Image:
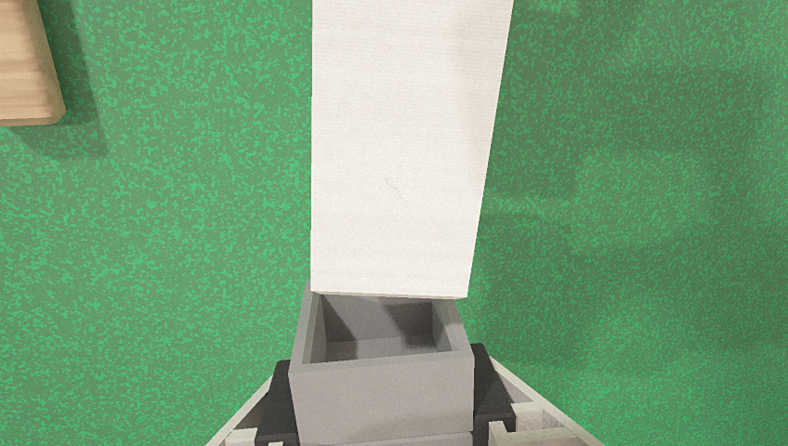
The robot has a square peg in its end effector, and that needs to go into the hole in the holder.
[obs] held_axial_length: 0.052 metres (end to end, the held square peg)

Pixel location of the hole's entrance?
[378, 312]
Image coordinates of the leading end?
[386, 264]
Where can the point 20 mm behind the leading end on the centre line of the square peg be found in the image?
[396, 140]
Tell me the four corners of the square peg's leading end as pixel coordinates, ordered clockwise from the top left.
[331, 236], [438, 241], [455, 299], [320, 293]
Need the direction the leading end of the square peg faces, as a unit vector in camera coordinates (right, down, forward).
[-0.08, 0.92, 0.39]
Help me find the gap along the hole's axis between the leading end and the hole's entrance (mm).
10.9
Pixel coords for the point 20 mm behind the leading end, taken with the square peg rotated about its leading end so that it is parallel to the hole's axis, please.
[378, 140]
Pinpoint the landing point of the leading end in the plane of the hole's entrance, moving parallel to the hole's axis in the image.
[390, 321]
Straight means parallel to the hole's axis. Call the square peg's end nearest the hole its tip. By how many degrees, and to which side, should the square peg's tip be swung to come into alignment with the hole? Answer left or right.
7.1 degrees, right
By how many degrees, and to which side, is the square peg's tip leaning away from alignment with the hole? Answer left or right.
7.1 degrees, left
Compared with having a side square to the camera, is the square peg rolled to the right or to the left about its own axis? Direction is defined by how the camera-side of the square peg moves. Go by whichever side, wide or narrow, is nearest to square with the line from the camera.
right
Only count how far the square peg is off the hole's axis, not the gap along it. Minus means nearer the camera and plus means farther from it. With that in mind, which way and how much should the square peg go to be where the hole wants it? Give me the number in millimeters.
+2.9 mm
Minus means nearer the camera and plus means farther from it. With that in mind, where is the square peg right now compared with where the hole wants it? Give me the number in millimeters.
-2.9 mm
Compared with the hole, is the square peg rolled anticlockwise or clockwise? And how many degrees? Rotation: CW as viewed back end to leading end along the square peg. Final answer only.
1.7° clockwise
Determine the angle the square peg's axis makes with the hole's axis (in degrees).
7.1
